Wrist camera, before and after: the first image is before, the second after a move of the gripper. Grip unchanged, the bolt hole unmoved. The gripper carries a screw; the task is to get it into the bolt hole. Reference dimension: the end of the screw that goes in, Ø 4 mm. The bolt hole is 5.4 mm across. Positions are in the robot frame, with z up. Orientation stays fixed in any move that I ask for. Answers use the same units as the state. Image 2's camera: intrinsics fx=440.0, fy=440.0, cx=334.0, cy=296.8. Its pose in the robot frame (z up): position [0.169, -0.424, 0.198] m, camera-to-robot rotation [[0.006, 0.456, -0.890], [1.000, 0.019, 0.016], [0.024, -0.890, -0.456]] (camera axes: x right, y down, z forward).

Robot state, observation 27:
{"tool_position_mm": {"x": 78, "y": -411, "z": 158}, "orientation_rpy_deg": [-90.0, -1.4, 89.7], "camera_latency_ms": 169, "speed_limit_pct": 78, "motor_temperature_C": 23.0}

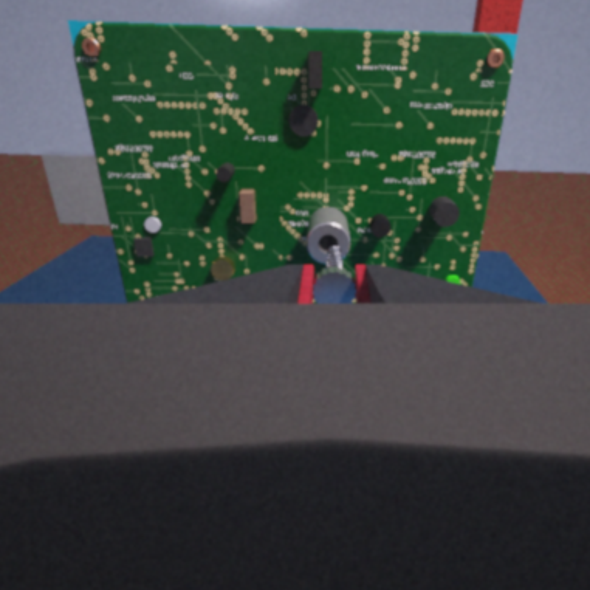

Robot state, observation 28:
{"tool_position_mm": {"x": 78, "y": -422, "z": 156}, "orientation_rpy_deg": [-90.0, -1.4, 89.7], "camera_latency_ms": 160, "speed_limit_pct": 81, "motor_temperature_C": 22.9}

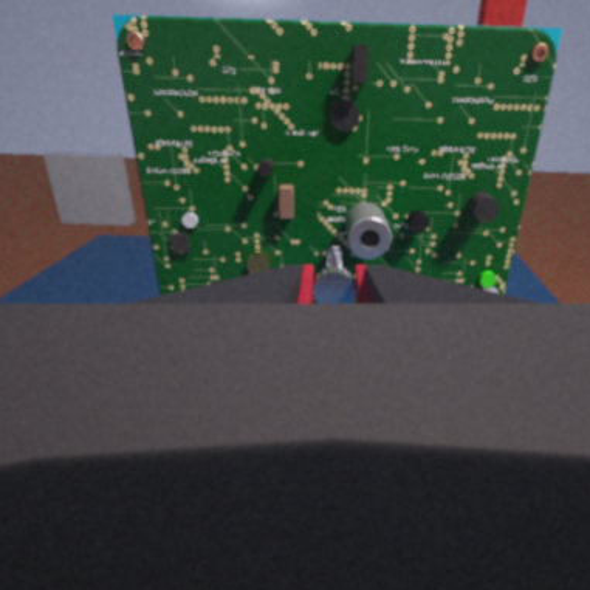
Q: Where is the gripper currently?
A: {"x": 78, "y": -422, "z": 156}
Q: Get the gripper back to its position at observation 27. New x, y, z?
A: {"x": 78, "y": -411, "z": 158}
